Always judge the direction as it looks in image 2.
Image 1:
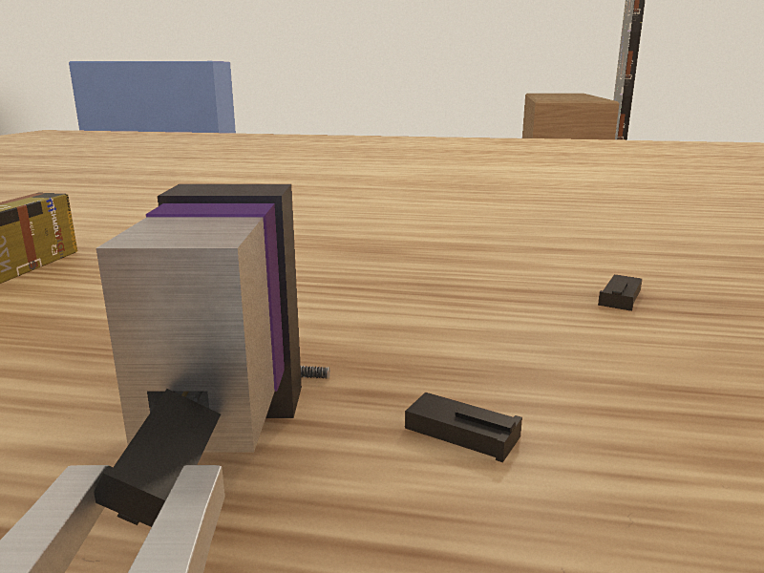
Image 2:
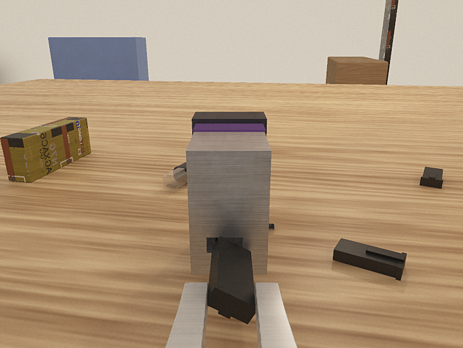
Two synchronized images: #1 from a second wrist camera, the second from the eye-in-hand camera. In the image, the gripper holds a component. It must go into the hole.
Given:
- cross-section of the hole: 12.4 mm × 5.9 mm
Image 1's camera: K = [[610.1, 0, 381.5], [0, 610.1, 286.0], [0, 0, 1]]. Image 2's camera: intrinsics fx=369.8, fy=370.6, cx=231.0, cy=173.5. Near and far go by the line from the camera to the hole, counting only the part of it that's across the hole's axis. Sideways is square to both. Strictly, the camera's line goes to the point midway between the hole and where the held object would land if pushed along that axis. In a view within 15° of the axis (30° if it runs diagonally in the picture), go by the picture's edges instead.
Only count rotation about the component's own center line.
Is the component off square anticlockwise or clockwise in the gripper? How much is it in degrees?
30° clockwise
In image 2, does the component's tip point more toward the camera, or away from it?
Away
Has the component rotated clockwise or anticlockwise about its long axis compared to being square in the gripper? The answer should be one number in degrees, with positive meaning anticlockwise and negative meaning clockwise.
-30
